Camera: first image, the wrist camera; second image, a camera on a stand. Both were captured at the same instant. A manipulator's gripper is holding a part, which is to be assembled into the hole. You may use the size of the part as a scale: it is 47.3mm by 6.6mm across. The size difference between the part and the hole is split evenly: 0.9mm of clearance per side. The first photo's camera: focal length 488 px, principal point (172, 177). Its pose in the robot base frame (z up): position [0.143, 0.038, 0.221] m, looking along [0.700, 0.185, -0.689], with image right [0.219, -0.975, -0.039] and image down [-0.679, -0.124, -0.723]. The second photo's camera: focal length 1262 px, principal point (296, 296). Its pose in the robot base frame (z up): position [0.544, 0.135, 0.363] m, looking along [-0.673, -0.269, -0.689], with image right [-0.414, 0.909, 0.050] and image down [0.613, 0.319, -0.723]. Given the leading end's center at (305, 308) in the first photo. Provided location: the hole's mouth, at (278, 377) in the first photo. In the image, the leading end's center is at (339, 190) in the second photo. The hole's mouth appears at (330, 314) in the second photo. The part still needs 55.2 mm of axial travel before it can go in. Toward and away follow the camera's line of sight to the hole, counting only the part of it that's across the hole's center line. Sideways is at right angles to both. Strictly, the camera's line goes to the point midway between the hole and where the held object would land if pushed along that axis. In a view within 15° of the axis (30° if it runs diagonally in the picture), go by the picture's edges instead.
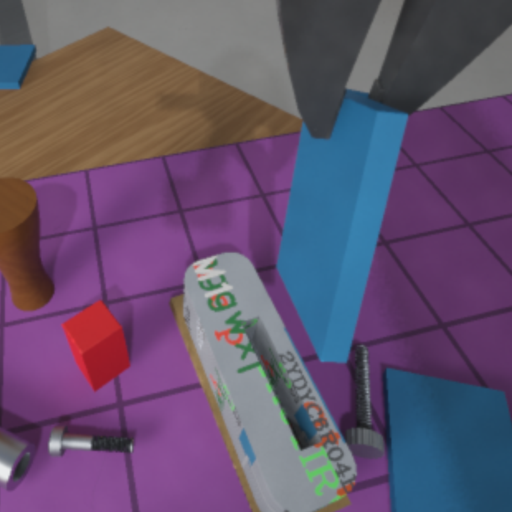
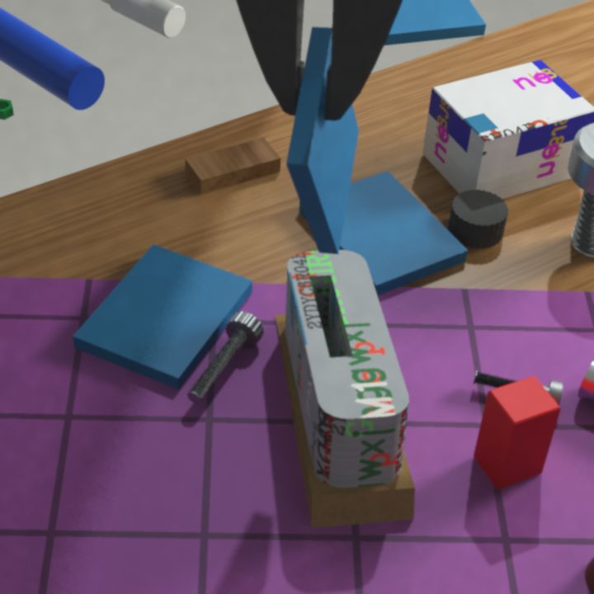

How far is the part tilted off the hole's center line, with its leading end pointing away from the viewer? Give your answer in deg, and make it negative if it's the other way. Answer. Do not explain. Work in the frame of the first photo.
-30

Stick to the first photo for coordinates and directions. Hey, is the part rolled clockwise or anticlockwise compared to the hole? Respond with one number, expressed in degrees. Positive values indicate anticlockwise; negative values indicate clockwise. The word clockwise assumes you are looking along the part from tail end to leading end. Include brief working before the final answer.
Across its leading end, its midline runs from (294, 307) to (316, 308)
Matched to the hole, that would run from (296, 309) to (315, 306)
So it's rolled about 20° clockwise
Answer: -20

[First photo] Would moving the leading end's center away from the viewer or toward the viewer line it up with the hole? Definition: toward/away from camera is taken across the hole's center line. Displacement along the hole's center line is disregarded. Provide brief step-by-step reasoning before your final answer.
The first photo: leading end at (305, 308), hole at (278, 377)
The second photo: leading end at (339, 190), hole at (330, 314)
Let g be the gap along the axis, d the offset away from the first photo's camera, and s the offset to the right in the first photo
s ≈ -1.8 mm
In the first photo it looks 21.0 mm out along the axis: 0.36 g + 0.93 d + 0.01 s = 21.0
In the second photo it looks 42.4 mm out along the axis: 0.79 g - 0.46 d + 0.4 s = 42.4
Solving: g = 55.3 mm, d = 1.2 mm
Answer: Toward
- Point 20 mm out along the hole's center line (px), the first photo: (287, 358)
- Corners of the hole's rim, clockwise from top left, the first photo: (240, 322), (259, 315), (322, 441), (300, 451)
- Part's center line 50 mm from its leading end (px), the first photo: (340, 142)
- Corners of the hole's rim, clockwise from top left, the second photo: (309, 276), (330, 275), (353, 356), (329, 357)
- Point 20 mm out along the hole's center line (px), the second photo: (333, 270)
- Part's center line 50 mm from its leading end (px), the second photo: (316, 115)
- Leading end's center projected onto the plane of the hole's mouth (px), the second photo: (331, 318)
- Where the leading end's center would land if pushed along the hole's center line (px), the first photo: (275, 371)
